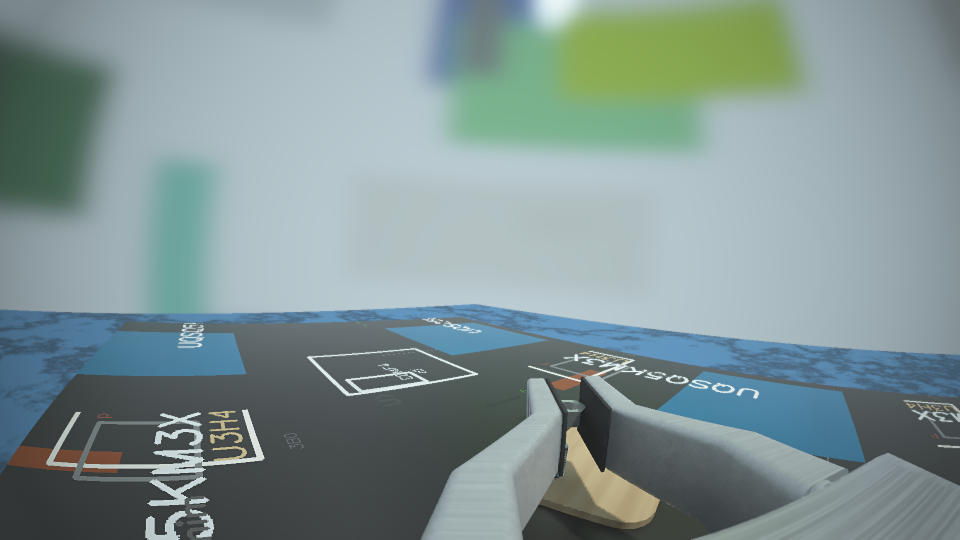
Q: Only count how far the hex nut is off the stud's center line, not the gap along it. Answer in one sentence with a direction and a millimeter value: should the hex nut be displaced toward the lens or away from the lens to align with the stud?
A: It should be displaced 2.1 mm away from the lens.

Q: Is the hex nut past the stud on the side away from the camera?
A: No

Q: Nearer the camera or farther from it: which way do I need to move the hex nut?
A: Farther from it.

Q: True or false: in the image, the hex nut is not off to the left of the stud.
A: True
